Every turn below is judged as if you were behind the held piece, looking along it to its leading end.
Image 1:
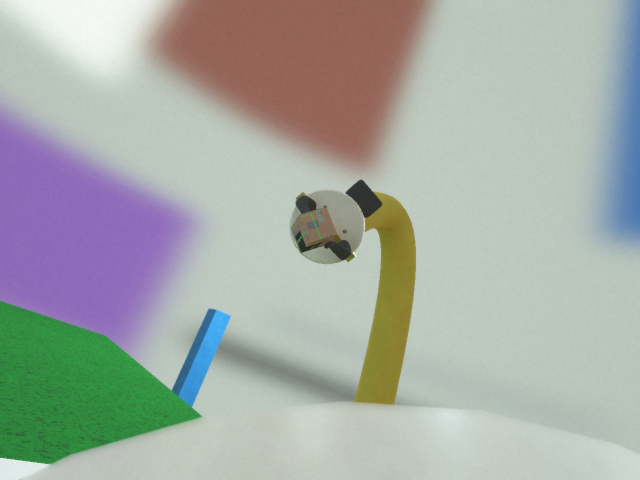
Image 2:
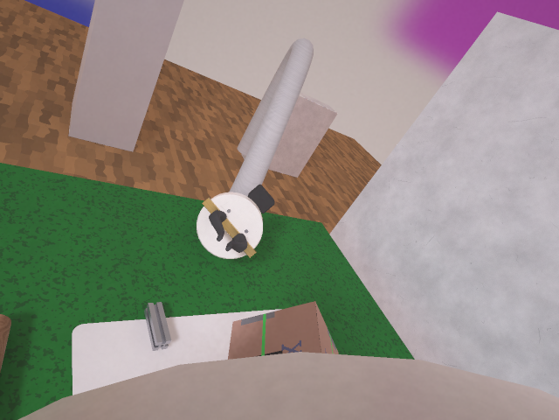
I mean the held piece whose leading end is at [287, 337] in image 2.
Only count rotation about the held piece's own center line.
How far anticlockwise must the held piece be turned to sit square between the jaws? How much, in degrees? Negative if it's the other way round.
-19
